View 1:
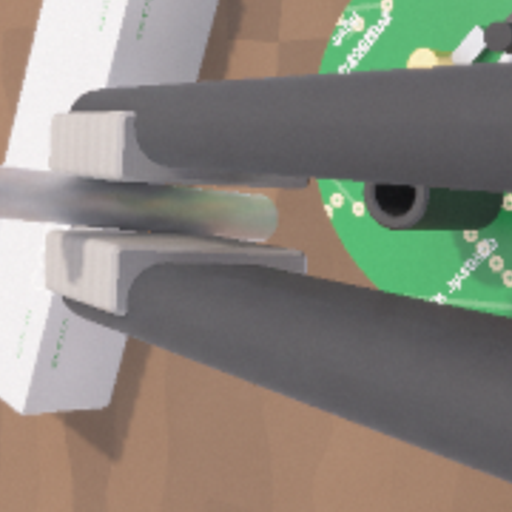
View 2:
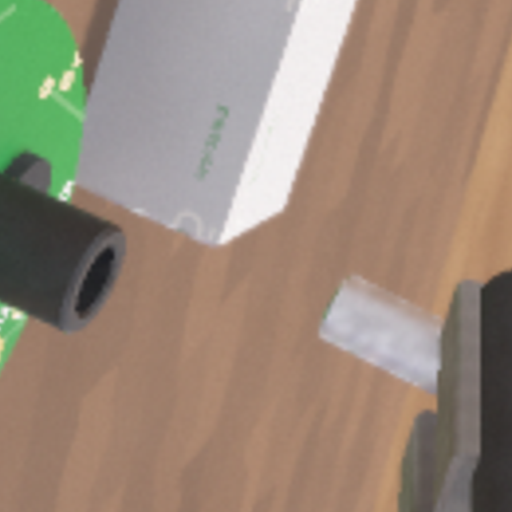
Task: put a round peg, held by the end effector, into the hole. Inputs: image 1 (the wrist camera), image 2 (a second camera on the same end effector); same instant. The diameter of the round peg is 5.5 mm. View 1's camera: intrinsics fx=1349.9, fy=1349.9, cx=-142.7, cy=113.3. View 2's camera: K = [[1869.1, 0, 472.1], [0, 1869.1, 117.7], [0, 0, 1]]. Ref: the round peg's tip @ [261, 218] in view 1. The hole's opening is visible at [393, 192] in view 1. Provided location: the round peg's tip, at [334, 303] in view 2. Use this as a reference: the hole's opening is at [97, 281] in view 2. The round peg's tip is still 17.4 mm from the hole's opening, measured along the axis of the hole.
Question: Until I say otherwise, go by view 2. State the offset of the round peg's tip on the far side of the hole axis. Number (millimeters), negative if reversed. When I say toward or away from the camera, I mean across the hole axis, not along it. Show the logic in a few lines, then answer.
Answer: View 2: leading end at [334, 303], hole at [97, 281]
View 1: leading end at [261, 218], hole at [393, 192]
Let g be the gap along the axis, d the offset away from view 2's camera, and s the offset downward in view 2
s ≈ -6.0 mm
In view 2 it looks 16.9 mm out along the axis: 0.95 g + 0.32 d + 0.01 s = 16.9
In view 1 it looks 3.5 mm across the axis (down is positive): -0.66 d - 0.75 s = 3.5
Solving: g = 17.3 mm, d = 1.5 mm
=> 1.5
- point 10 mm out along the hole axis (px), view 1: [339, 190]
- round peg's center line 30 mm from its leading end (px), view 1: [66, 198]
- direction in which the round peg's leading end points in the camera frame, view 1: [0.84, 0.11, 0.53]
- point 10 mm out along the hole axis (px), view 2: [211, 333]
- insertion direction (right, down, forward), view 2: [-0.90, -0.38, 0.18]
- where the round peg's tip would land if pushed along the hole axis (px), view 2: [136, 214]
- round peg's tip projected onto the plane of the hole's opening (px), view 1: [357, 219]
